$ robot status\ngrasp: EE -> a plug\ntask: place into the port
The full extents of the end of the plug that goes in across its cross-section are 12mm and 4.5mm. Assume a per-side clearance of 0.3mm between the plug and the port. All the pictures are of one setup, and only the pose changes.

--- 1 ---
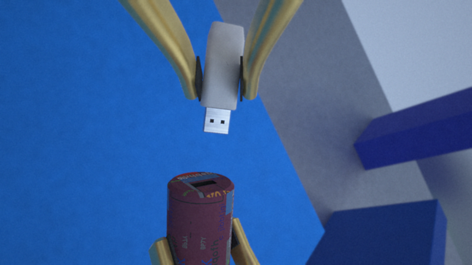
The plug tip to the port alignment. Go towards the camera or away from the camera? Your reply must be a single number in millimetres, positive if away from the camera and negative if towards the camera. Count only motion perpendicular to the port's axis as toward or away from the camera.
-3
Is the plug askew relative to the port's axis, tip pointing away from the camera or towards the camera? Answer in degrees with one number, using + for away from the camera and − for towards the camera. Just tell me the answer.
-4
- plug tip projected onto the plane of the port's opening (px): (212, 181)
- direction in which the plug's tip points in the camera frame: [-0.13, 0.99, 0.10]
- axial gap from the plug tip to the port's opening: 25 mm

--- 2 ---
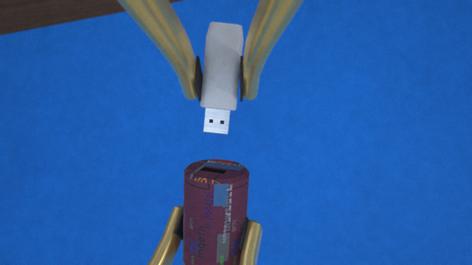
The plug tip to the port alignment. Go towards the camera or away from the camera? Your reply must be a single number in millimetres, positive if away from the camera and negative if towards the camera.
-1
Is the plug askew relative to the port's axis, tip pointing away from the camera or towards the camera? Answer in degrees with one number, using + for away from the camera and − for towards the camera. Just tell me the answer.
-4
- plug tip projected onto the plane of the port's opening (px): (214, 169)
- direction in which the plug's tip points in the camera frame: [-0.11, 0.98, 0.14]
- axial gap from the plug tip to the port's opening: 19 mm

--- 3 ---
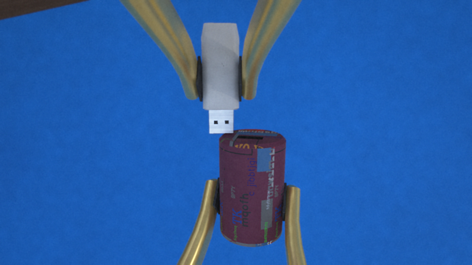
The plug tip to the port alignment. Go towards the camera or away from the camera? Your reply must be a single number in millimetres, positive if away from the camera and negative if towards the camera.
-4
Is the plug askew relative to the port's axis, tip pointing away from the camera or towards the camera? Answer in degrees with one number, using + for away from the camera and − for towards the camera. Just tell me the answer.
0
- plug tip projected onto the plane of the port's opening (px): (221, 135)
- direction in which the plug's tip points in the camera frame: [0.00, 0.97, 0.24]
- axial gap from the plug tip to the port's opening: 2 mm

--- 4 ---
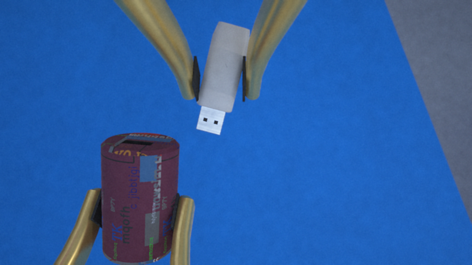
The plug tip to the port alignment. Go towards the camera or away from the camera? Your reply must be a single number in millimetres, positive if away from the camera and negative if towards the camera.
-12
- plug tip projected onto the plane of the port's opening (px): (207, 138)
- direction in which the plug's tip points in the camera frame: [-0.25, 0.95, 0.19]
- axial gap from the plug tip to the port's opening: 4 mm

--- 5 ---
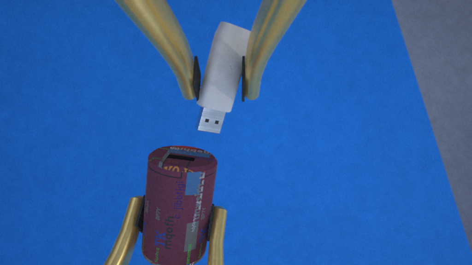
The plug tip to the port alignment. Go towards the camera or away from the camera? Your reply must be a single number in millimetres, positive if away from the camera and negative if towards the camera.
-9
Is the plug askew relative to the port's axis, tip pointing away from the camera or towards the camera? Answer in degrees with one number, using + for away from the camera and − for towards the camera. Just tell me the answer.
1
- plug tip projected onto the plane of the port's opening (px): (204, 154)
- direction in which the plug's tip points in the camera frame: [-0.28, 0.93, 0.24]
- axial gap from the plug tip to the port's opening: 12 mm

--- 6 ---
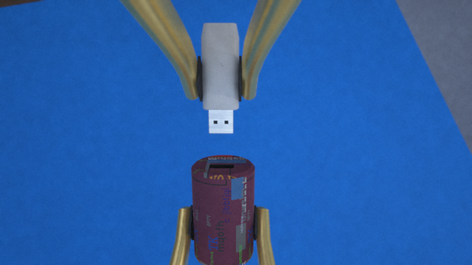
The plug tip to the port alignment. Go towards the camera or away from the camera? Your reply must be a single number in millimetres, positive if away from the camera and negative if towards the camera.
0
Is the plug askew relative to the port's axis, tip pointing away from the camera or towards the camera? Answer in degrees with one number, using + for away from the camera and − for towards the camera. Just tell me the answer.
0
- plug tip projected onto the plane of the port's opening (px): (221, 166)
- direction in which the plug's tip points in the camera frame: [0.00, 0.97, 0.24]
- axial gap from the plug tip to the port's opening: 18 mm

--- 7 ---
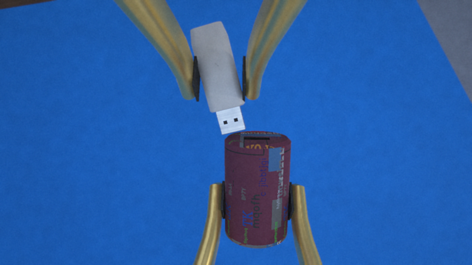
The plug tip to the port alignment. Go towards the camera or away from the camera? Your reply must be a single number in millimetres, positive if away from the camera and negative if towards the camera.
-2
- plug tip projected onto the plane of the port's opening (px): (234, 137)
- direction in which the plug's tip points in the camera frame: [0.25, 0.95, 0.19]
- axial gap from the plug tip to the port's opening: 3 mm

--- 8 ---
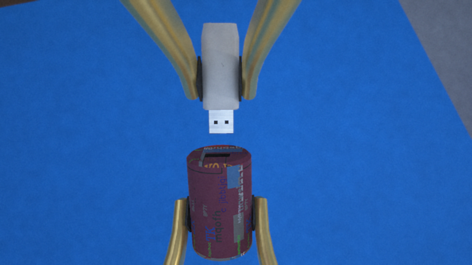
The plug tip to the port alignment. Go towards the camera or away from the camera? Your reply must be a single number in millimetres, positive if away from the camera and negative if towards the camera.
-2
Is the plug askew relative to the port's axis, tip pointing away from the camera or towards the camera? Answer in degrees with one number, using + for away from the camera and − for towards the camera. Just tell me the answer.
0
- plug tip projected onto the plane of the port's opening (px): (222, 154)
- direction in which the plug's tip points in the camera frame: [0.00, 0.97, 0.24]
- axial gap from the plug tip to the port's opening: 11 mm
